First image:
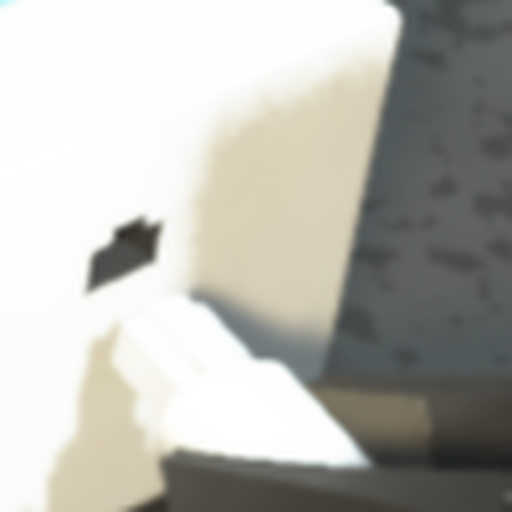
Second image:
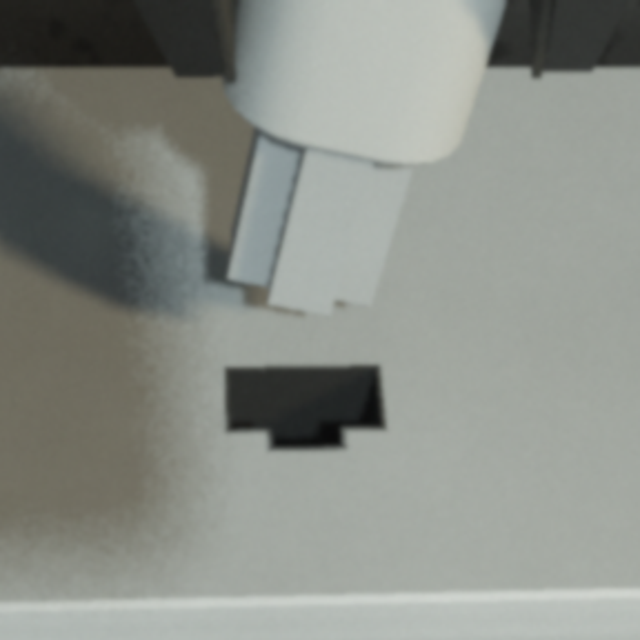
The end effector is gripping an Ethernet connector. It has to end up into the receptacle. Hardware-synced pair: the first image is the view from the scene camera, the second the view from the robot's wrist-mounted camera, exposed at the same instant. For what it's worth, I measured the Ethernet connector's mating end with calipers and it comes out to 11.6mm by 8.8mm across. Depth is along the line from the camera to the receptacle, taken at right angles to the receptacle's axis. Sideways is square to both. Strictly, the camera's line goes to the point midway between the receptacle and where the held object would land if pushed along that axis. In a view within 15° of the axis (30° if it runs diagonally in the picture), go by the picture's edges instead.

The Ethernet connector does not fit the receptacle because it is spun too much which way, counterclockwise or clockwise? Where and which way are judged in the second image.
clockwise
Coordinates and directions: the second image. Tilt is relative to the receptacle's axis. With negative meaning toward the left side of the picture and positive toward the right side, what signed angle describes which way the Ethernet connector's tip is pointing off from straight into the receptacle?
-11°
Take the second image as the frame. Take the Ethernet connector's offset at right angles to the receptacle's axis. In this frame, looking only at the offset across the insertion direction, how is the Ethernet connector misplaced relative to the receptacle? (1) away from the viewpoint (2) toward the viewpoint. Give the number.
1
